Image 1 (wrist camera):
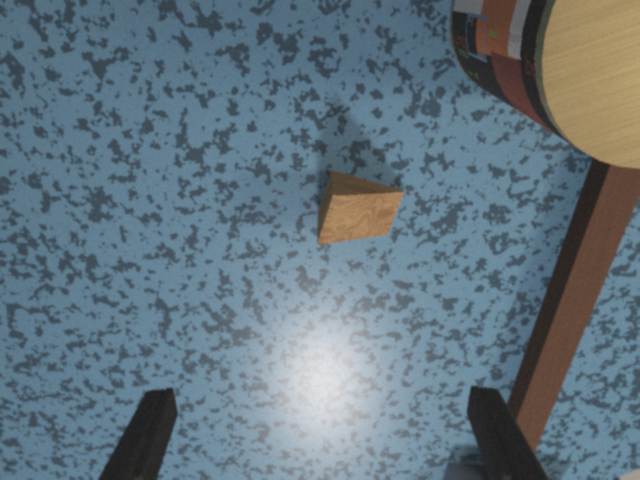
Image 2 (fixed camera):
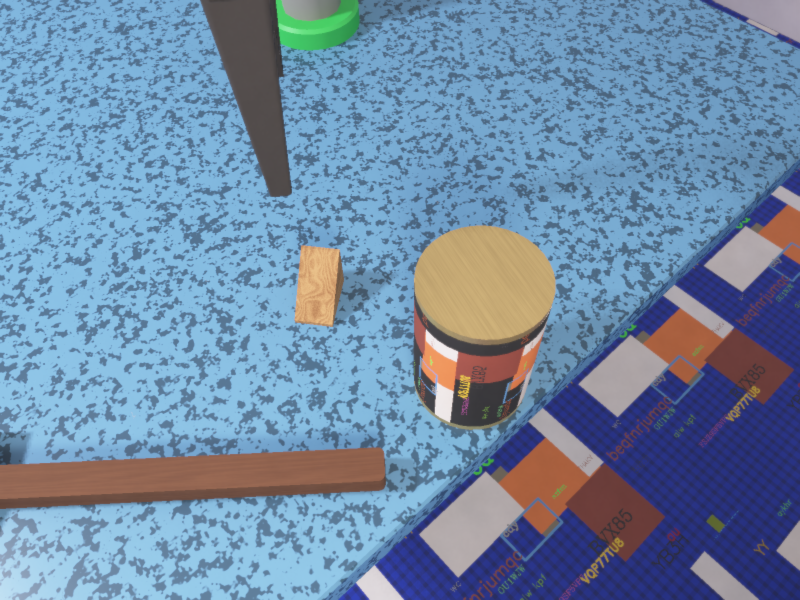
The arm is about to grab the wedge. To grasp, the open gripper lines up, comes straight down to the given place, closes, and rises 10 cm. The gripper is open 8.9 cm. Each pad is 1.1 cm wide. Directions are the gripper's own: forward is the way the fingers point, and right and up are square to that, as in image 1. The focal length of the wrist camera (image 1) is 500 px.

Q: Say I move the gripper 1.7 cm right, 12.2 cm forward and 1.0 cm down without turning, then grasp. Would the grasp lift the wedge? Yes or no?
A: No
